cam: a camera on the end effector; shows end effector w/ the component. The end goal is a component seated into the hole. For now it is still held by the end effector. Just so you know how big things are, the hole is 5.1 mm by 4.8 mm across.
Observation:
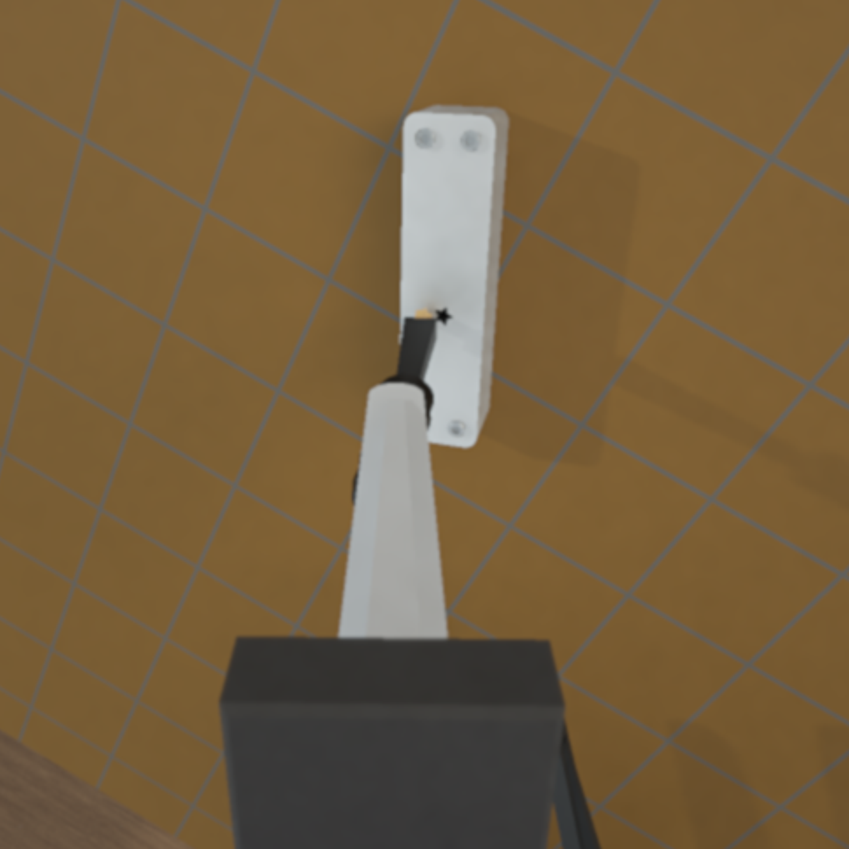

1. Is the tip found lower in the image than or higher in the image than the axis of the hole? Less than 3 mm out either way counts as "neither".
neither
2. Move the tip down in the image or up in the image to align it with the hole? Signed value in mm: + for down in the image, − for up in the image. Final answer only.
0.2
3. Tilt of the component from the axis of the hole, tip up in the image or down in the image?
Up
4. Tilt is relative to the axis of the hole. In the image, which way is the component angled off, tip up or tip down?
Tip up
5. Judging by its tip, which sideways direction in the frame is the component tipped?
Left
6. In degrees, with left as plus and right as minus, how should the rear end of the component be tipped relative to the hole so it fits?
+8°
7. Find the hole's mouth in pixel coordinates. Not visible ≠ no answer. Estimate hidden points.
[442, 316]
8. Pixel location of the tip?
[423, 314]
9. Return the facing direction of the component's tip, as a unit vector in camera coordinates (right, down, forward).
[0.13, -0.55, 0.83]
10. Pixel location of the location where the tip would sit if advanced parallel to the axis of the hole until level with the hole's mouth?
[424, 313]
